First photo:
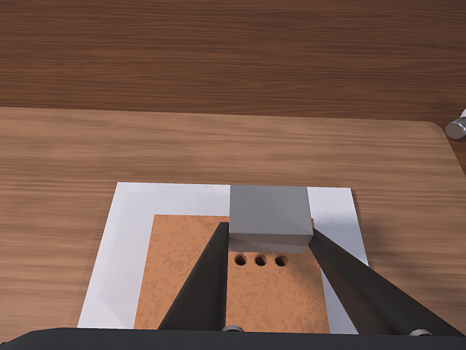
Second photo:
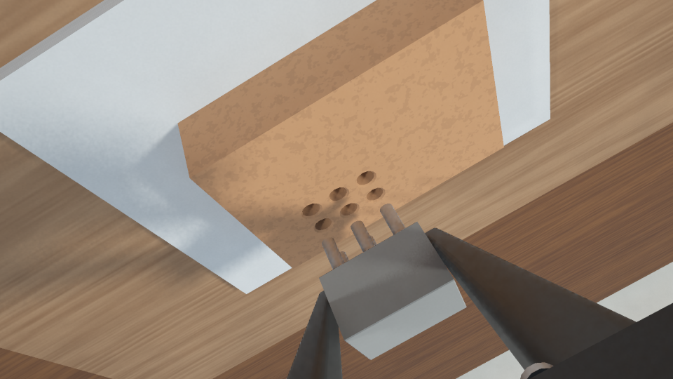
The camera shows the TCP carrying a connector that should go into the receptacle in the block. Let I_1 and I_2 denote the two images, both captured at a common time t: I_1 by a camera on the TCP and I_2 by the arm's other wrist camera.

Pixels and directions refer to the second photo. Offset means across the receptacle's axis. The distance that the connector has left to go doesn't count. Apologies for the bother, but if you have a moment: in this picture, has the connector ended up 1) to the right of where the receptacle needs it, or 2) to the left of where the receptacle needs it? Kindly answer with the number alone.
1
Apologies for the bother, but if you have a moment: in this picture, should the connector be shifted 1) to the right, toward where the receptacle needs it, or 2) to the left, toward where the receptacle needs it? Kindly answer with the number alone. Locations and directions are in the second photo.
2
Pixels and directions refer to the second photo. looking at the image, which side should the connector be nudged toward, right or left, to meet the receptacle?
left
